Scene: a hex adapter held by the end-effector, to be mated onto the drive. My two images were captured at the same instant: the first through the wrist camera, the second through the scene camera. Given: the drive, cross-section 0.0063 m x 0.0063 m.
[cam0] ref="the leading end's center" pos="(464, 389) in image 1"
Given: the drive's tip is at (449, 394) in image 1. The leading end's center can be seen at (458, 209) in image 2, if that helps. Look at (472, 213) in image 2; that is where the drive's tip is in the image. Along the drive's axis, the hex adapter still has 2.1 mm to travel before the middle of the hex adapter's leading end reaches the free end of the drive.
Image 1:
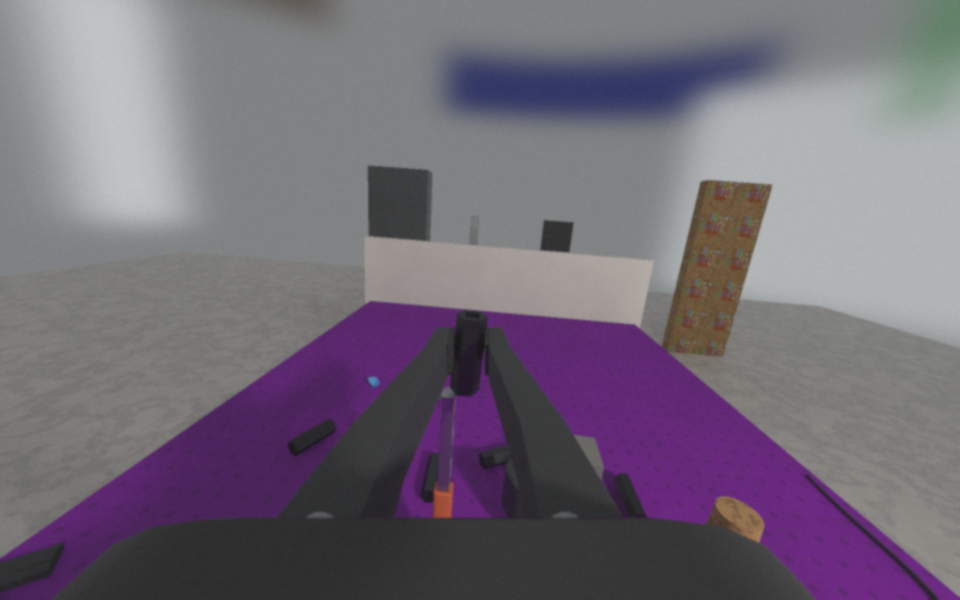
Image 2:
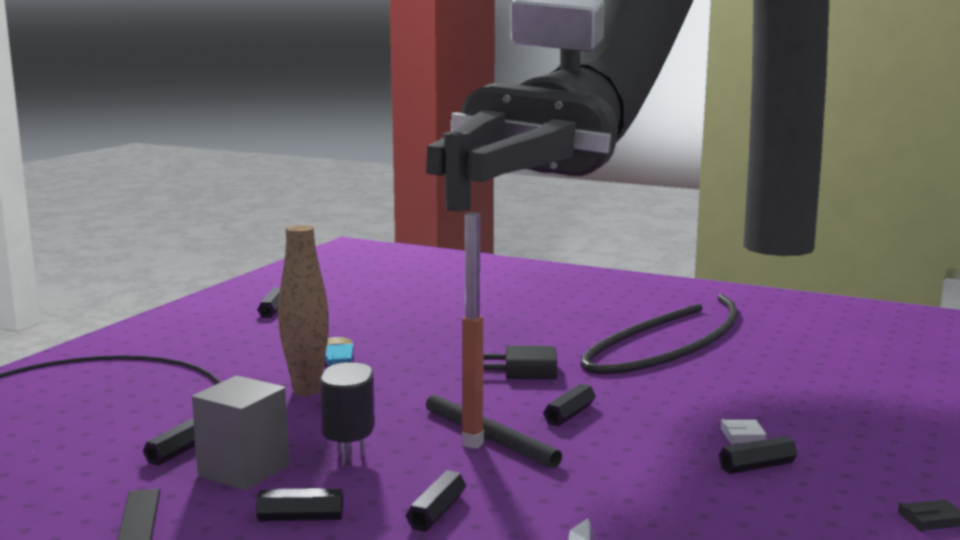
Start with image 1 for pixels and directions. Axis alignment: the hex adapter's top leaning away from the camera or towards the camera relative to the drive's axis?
towards
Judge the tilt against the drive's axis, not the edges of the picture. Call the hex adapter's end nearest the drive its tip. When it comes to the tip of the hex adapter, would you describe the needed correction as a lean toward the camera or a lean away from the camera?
Toward
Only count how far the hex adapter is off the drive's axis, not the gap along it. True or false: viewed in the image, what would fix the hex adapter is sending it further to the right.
False
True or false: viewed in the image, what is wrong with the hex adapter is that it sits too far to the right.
True
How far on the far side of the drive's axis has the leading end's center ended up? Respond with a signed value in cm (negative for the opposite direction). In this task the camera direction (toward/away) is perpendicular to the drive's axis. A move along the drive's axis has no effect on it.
0.2
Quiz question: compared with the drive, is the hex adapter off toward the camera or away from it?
Away from it
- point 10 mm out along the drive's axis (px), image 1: (450, 376)
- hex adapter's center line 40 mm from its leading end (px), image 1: (472, 315)
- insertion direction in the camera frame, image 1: [-0.08, 0.96, 0.26]
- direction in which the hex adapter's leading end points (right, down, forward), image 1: [-0.11, 0.95, 0.30]
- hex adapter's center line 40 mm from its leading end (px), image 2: (456, 133)
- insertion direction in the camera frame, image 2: [0.00, 0.97, 0.26]
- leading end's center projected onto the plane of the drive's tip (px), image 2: (458, 213)
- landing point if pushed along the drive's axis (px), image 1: (463, 393)
